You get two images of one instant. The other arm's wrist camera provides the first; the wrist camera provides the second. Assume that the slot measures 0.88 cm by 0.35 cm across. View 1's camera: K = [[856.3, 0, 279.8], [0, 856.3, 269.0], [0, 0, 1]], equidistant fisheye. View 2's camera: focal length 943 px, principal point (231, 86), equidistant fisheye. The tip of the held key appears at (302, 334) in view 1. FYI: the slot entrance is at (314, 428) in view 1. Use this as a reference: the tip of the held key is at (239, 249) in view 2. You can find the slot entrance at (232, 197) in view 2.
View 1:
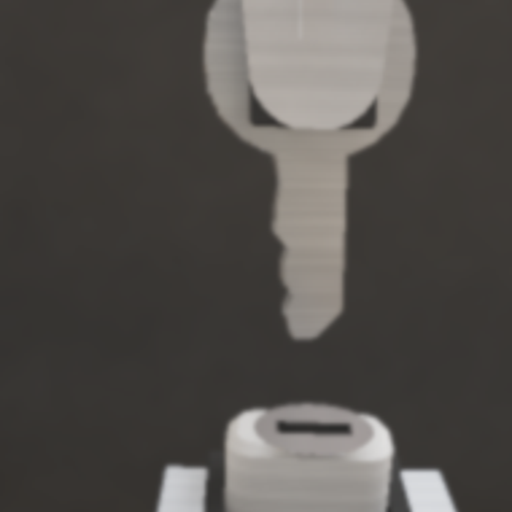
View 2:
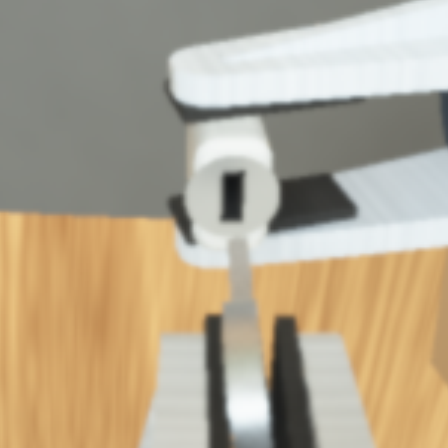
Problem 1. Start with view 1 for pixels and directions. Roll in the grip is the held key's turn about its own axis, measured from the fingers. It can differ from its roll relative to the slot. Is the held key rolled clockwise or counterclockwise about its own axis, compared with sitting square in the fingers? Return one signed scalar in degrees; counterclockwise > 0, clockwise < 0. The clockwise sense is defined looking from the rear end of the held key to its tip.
+9
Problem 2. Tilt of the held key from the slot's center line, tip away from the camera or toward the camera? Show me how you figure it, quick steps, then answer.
If it were straight, the held key would be seen about 72° from end-on
It's seen about 75° from end-on
Its rear end leans 75 - 72 = 3° away from the camera, so its tip points toward the camera
Answer: toward
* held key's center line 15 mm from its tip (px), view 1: (306, 200)
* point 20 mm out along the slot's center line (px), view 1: (324, 260)
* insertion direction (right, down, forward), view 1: [-0.04, 0.97, 0.24]
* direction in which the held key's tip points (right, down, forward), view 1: [-0.02, 0.98, 0.18]
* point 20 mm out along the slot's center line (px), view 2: (247, 272)
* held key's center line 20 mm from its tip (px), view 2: (246, 341)
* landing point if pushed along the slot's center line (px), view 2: (231, 208)
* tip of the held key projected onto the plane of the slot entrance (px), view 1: (297, 427)
